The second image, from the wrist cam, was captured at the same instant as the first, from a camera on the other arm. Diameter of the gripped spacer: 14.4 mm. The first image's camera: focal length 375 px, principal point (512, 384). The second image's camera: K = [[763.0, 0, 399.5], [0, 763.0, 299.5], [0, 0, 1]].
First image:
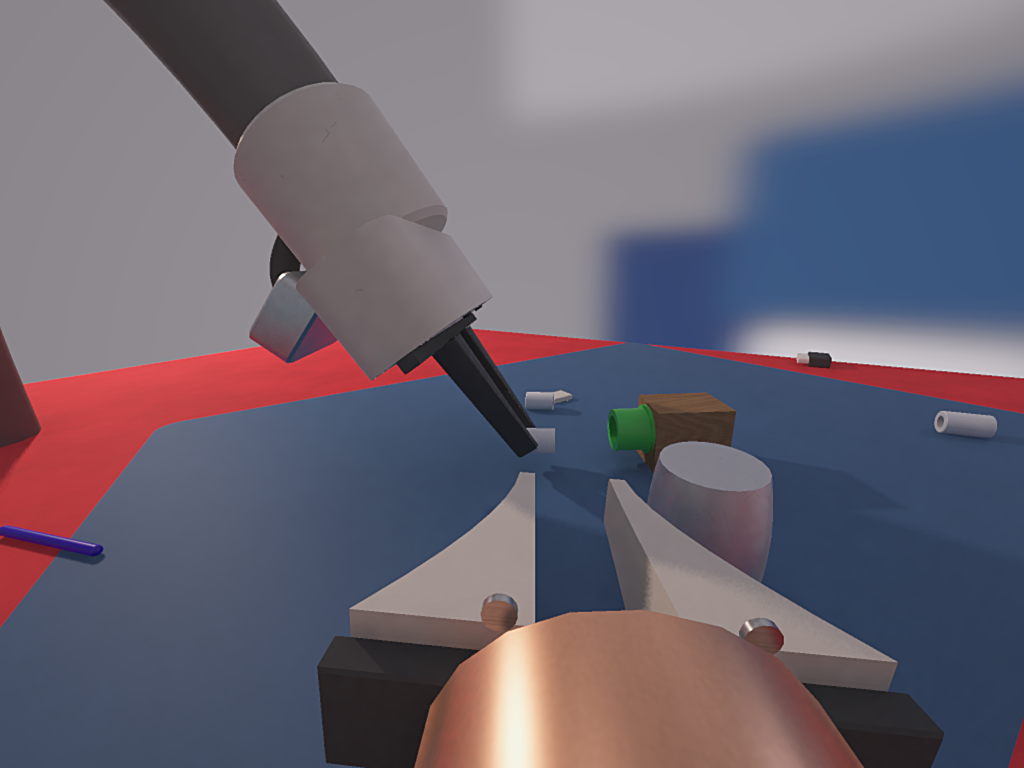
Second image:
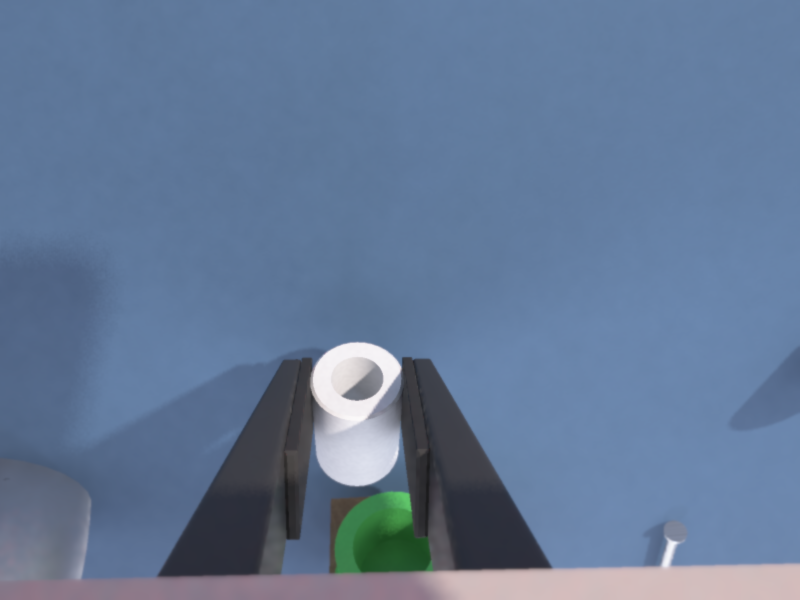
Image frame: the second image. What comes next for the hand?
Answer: Tilt the gripped spacer's tail end 5° to the left, pivoting on its tip. Move the gripped spacer 4 mm to the right and 4 mm nearer to the camera. Then guide it straight in.
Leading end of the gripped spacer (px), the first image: (554, 441)
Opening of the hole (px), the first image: (612, 429)
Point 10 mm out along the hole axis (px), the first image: (595, 430)
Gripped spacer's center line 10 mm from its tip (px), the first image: (537, 440)
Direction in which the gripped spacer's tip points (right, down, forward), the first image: [1.00, 0.00, -0.08]
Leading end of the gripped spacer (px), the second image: (357, 447)
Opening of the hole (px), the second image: (393, 545)
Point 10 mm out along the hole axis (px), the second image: (390, 525)
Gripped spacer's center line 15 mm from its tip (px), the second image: (357, 402)
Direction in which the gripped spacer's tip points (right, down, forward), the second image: [-0.04, 0.64, 0.77]
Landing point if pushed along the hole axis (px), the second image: (371, 529)
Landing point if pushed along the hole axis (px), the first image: (614, 439)
